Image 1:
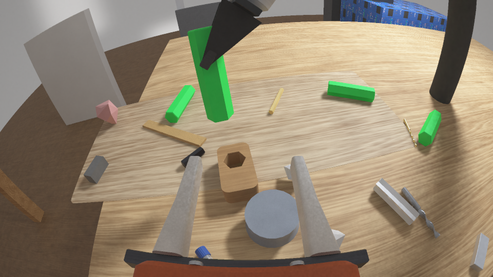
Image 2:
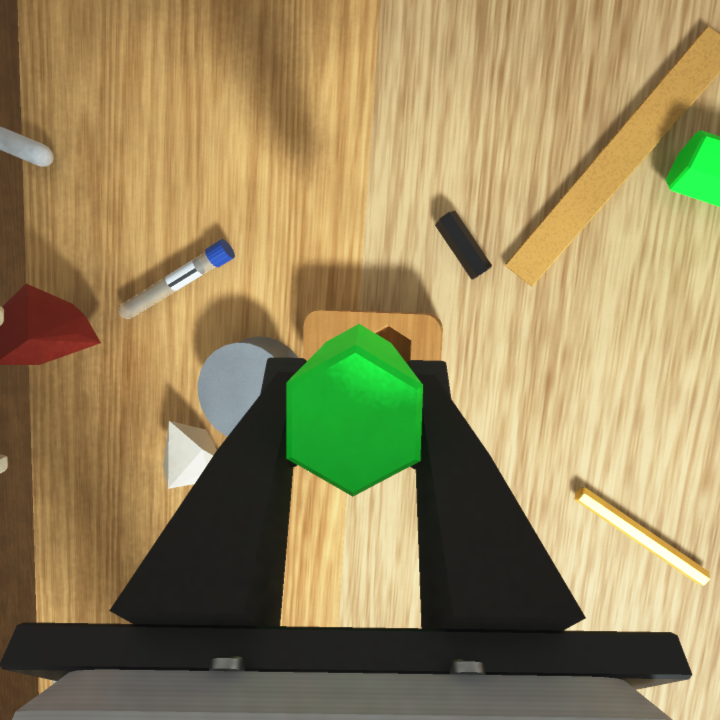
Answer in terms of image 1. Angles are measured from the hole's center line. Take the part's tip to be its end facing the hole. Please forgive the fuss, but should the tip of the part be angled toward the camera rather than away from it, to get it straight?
No
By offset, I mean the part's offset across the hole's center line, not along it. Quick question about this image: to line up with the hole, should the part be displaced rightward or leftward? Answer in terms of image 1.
It should be displaced rightward.
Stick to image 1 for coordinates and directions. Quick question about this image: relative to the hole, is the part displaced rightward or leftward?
It's displaced leftward.
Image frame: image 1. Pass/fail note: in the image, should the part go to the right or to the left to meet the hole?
To the right
